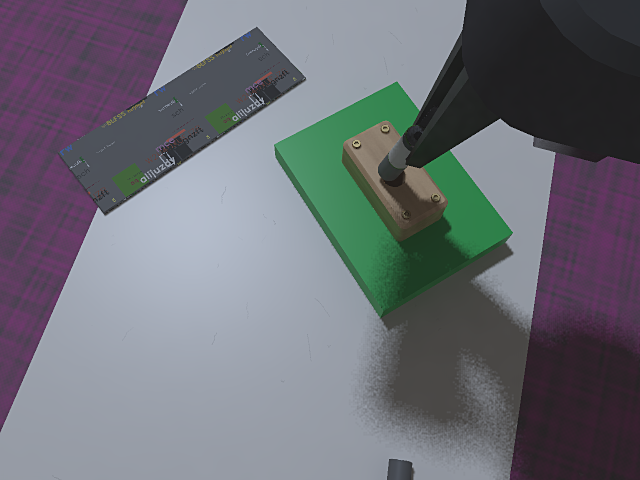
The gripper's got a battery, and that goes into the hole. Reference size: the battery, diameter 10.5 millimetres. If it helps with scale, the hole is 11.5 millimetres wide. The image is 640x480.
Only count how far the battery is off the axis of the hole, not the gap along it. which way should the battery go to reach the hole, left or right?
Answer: right
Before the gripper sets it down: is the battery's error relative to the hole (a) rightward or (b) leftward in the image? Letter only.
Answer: b
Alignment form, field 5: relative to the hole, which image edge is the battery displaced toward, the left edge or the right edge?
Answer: Left edge
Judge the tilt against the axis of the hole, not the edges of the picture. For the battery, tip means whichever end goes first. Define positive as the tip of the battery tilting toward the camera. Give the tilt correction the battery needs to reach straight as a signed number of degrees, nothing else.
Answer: 6
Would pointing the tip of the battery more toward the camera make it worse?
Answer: No
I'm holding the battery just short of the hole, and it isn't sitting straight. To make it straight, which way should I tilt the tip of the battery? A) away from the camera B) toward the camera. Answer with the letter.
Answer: B
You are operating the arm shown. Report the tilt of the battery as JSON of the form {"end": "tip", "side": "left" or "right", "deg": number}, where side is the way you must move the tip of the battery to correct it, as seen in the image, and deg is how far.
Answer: {"end": "tip", "side": "right", "deg": 11}
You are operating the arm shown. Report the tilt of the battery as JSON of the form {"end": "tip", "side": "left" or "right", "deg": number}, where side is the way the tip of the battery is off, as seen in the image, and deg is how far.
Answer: {"end": "tip", "side": "left", "deg": 11}
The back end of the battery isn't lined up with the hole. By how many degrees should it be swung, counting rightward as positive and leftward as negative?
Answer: -11°
